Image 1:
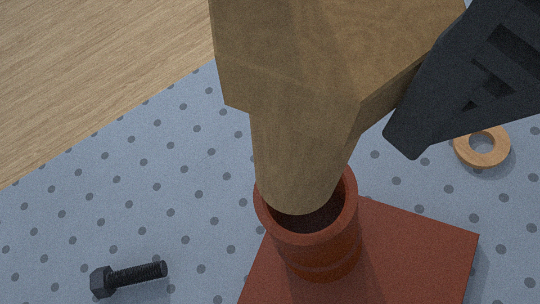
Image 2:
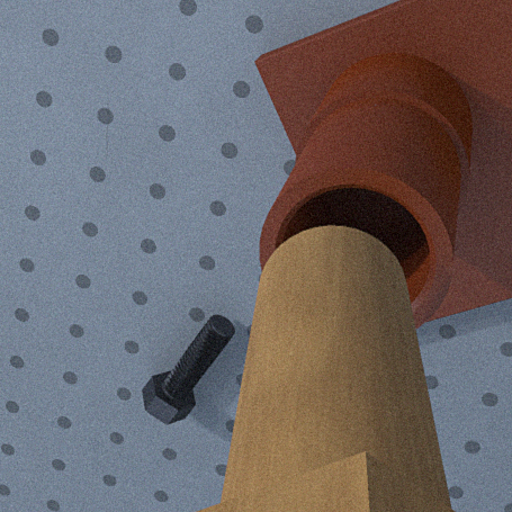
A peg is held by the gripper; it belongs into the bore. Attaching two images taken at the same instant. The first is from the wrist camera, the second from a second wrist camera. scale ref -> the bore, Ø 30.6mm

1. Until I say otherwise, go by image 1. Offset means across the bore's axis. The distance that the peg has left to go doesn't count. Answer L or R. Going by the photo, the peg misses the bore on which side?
L
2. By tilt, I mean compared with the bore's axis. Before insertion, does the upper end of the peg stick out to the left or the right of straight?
right
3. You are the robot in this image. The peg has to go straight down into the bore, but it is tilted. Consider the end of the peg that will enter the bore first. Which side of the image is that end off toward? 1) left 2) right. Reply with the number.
1
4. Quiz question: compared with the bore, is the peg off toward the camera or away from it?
Away from it
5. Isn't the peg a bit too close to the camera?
No
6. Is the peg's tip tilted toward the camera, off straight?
No.
